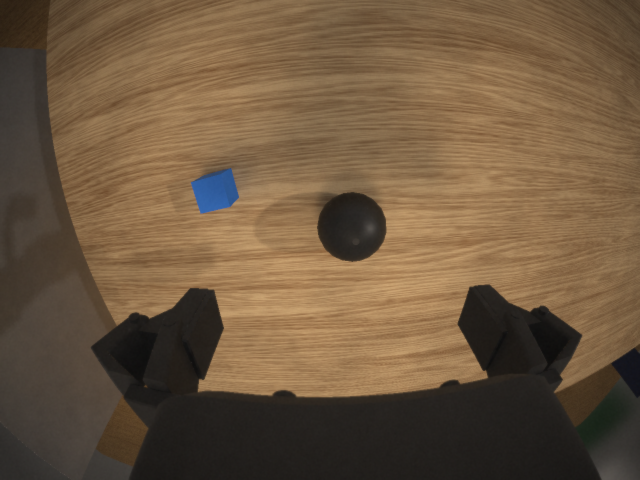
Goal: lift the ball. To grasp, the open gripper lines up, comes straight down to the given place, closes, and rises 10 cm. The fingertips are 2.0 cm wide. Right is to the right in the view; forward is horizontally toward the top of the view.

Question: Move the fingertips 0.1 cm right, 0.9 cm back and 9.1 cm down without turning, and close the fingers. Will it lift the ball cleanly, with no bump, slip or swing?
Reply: Yes.
